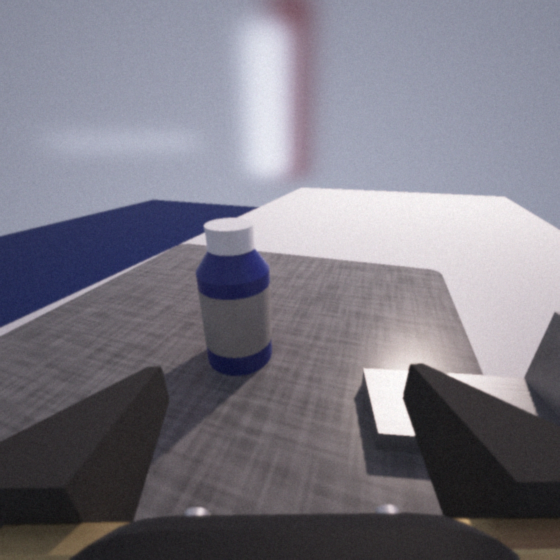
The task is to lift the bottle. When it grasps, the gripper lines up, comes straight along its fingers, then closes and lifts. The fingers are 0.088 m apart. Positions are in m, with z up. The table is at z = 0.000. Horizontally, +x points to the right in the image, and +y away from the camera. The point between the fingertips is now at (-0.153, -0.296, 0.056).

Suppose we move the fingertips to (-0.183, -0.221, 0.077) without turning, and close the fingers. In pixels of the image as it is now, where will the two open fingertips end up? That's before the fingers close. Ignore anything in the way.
(153, 255) and (307, 253)

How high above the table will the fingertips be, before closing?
0.077 m

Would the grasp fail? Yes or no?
Yes
